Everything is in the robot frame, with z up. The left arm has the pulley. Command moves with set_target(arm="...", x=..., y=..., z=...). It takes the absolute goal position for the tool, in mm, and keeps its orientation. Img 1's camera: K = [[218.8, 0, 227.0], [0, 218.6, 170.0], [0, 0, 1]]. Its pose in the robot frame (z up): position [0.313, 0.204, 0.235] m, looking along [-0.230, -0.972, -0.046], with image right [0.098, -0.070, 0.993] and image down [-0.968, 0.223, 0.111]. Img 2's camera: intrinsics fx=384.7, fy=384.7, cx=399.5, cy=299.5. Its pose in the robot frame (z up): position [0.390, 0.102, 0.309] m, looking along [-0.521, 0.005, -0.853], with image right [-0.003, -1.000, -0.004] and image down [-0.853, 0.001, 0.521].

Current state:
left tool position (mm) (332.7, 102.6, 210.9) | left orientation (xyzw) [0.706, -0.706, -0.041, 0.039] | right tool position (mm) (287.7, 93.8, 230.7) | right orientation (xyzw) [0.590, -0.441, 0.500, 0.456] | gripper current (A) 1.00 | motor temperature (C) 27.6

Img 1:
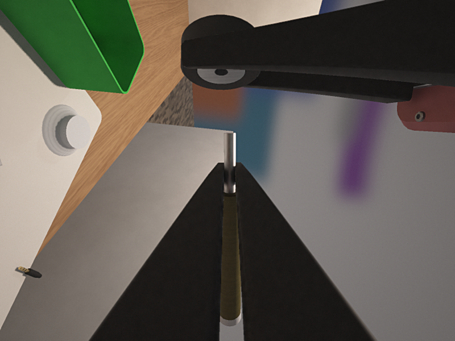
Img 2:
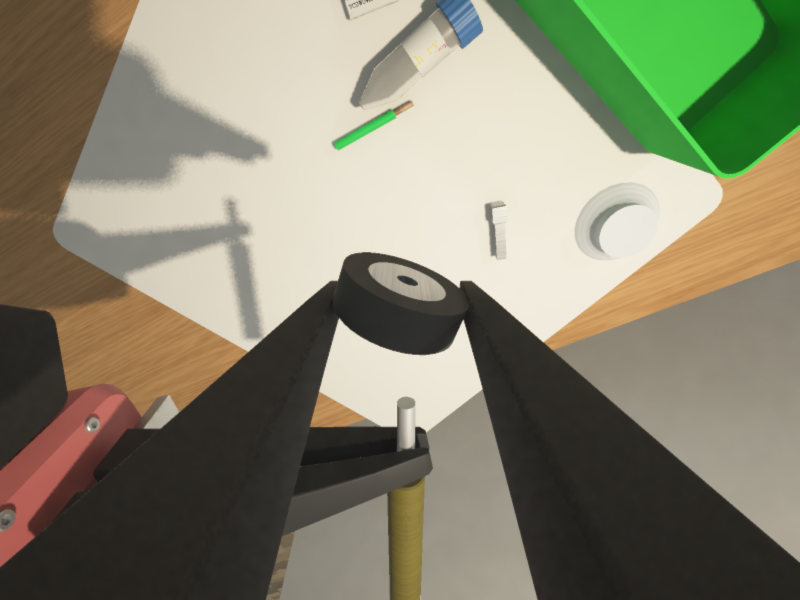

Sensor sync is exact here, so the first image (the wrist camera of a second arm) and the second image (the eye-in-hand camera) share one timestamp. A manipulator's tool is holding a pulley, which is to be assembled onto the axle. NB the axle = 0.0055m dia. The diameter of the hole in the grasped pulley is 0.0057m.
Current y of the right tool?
93.8
